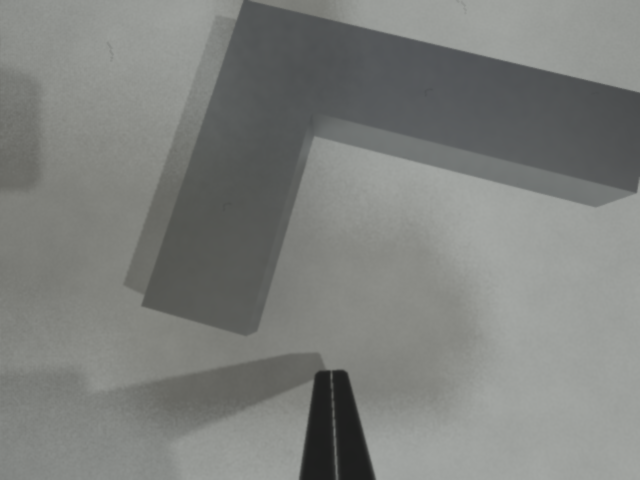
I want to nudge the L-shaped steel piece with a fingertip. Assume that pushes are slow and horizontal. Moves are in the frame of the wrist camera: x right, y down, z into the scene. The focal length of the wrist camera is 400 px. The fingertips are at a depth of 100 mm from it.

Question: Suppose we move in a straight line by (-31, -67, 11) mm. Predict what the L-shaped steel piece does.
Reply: It slides, and turns clockwise by about 35° (seen from above).

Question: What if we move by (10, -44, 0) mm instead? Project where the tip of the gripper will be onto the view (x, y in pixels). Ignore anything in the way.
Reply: (373, 202)
